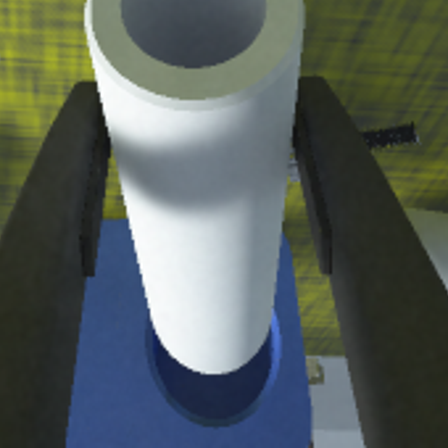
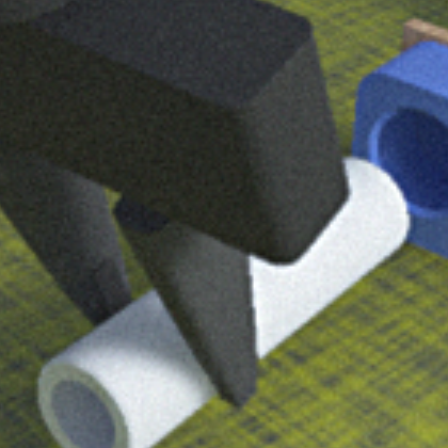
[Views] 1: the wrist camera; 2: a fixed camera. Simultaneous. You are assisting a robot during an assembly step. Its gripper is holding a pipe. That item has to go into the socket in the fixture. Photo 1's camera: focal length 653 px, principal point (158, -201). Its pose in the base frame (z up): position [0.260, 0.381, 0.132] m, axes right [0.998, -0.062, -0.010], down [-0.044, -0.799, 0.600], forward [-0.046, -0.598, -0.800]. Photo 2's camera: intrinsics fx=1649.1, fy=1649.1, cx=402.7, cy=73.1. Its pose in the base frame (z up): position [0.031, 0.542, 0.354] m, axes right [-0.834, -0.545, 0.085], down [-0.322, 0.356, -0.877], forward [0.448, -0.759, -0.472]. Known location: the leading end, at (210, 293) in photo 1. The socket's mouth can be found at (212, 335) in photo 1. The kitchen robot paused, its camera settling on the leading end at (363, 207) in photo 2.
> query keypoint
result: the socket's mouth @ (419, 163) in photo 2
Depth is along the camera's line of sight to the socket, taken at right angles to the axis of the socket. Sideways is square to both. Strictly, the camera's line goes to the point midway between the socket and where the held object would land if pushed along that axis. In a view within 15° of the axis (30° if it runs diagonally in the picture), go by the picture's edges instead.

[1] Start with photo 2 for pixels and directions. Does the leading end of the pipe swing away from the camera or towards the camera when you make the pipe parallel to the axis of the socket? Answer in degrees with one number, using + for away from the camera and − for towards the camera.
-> 0
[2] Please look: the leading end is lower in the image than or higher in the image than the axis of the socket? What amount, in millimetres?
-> Lower, 0.6 mm
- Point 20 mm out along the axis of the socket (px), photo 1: (211, 313)
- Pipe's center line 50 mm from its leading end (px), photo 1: (205, 216)
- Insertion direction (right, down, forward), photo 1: [0.06, 0.80, 0.60]
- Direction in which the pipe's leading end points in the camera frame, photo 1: [0.07, 0.80, 0.60]
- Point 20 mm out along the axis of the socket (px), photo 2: (385, 188)
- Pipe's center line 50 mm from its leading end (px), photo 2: (267, 279)
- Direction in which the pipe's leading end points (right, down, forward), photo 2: [0.54, -0.36, 0.76]
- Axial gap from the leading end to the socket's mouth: 32.5 mm
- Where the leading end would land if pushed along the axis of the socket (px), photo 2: (418, 166)
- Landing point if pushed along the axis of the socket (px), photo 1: (212, 331)
